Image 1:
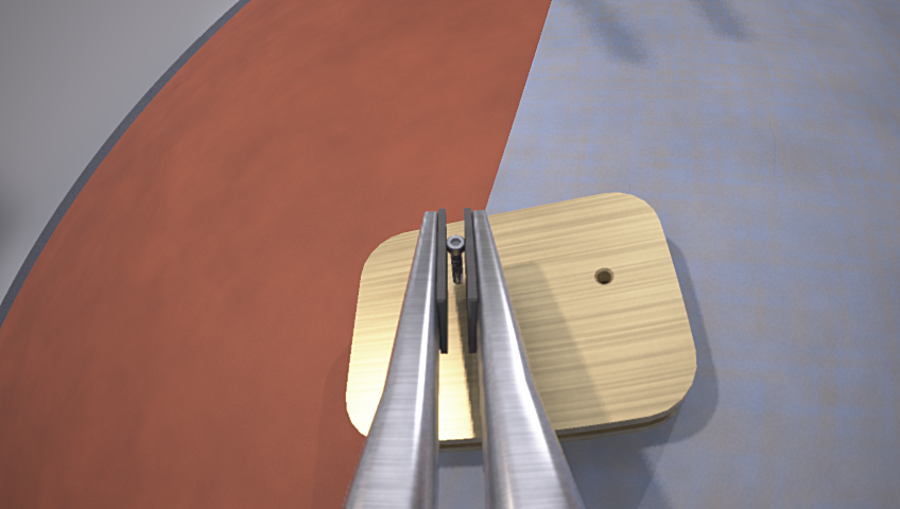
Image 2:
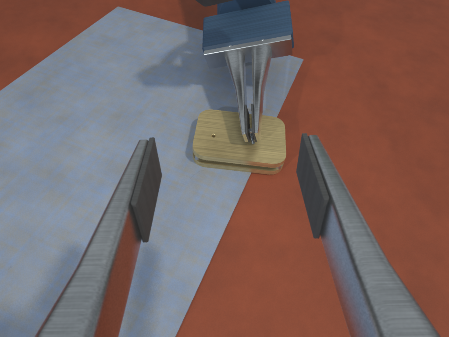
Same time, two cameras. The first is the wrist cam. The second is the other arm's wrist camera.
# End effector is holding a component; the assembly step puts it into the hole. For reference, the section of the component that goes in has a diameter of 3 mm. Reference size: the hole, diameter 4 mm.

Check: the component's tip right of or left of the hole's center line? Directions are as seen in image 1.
Left

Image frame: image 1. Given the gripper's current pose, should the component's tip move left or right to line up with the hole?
Right

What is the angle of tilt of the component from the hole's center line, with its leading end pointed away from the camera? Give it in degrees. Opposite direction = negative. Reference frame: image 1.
3.5

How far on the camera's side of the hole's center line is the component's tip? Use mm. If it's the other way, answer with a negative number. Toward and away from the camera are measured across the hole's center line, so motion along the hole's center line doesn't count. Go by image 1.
-13

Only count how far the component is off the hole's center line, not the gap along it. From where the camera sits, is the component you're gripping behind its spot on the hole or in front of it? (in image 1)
Behind

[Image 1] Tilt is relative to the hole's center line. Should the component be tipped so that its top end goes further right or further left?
left

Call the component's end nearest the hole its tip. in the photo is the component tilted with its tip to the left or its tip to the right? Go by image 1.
left
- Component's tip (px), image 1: (458, 280)
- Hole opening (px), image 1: (604, 276)
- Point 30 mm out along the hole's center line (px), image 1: (596, 200)
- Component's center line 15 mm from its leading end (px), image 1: (456, 247)
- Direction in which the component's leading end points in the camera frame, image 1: [0.05, 0.58, 0.82]
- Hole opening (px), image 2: (213, 135)
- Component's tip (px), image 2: (253, 143)
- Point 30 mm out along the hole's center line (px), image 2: (215, 112)
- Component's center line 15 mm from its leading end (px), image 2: (250, 131)
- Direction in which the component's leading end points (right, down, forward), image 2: [0.20, 0.63, 0.75]
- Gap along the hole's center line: 2 mm
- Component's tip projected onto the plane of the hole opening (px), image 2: (253, 144)
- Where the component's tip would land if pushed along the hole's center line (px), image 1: (459, 283)
